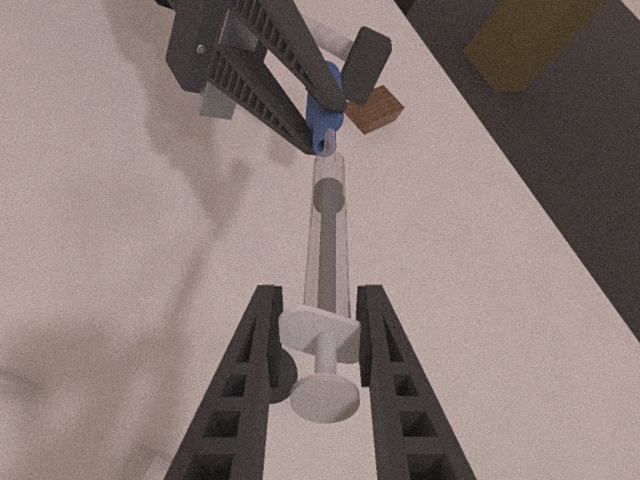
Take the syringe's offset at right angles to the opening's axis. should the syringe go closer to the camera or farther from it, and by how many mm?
farther from the camera, 11 mm
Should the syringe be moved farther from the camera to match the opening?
Yes
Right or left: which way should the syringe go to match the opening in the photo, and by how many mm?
Left, 2 mm
